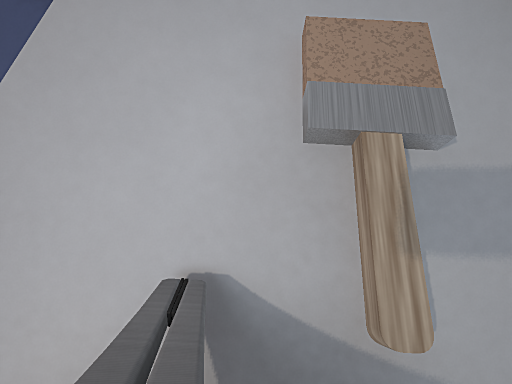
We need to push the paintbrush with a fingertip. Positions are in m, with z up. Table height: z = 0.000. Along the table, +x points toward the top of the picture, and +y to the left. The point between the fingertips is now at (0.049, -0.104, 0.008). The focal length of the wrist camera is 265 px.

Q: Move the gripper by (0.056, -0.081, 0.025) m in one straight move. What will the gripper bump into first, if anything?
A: Nothing
